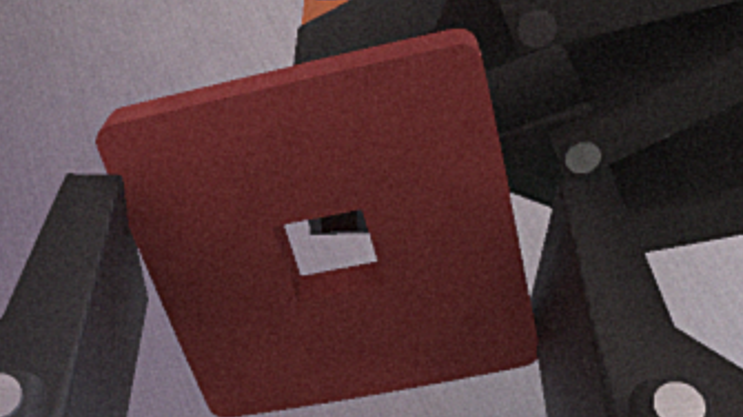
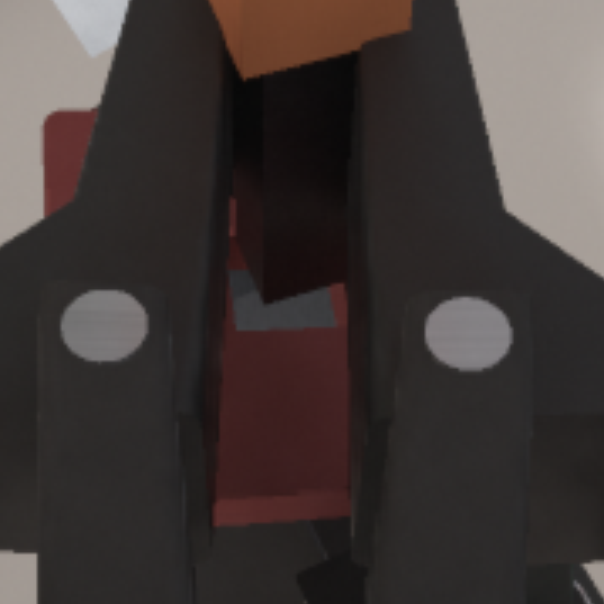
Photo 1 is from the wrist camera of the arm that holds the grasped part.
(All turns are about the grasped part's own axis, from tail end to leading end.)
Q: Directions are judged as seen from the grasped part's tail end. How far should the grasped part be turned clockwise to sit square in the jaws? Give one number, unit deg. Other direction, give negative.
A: 15
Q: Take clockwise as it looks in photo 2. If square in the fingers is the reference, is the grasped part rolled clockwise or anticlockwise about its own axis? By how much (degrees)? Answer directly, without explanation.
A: 15 deg clockwise
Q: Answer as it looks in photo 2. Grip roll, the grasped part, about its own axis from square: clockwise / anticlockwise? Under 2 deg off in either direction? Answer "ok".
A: Clockwise
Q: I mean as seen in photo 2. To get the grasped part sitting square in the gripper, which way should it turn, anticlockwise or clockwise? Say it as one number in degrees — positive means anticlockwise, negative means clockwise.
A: 15
